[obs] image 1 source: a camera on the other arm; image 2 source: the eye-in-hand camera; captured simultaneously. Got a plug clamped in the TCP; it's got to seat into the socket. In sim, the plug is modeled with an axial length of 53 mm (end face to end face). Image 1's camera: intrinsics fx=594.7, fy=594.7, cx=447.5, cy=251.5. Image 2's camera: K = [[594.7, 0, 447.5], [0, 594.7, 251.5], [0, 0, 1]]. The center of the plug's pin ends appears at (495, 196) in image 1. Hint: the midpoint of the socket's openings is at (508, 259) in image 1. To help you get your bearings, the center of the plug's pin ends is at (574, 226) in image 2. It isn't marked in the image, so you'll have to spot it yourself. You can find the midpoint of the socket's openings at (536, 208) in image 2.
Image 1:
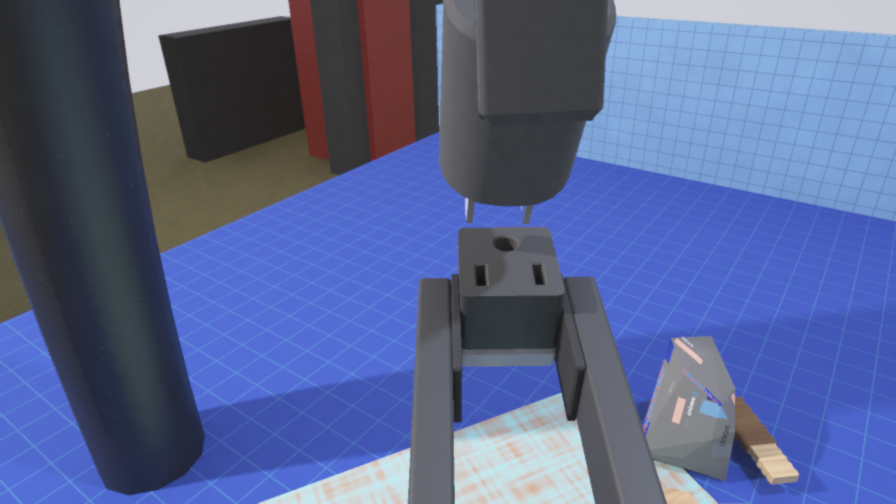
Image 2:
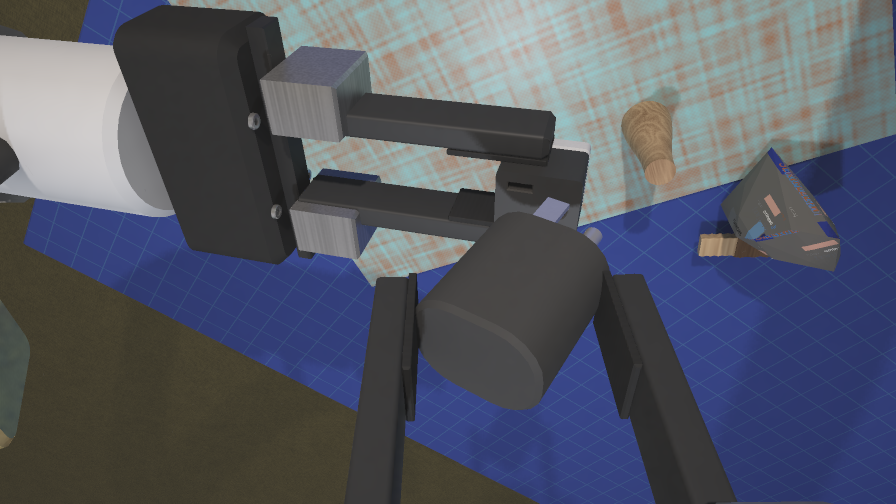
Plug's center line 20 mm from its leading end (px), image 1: (505, 133)
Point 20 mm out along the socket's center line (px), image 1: (513, 183)
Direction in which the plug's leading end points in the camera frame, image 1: [-0.03, 0.57, 0.82]
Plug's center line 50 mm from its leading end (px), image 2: (479, 349)
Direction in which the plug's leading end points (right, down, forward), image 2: [0.55, -0.57, 0.61]
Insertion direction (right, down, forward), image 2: [0.28, -0.61, 0.74]
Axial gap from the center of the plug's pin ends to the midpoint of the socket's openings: 9.1 mm
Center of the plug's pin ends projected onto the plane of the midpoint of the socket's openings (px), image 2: (578, 207)
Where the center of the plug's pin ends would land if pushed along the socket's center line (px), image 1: (494, 228)
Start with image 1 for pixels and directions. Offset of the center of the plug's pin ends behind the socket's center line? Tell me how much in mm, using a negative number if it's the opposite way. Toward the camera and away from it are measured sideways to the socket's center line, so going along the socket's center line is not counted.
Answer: 11.6
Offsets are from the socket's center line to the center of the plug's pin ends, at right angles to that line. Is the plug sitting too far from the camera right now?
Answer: Yes
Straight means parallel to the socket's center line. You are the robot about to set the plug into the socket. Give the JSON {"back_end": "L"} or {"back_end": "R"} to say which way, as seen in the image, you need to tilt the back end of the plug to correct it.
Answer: {"back_end": "L"}
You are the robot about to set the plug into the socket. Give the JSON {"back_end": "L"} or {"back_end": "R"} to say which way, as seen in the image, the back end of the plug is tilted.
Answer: {"back_end": "R"}
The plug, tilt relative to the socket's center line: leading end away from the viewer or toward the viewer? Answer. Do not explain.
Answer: Away
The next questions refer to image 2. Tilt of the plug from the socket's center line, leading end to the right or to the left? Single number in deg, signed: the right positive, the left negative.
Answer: 16.7
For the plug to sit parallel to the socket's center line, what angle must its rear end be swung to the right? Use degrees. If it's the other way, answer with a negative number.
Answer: 16.7
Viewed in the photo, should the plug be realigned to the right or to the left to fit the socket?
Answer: Left
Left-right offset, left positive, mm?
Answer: -11.6 mm
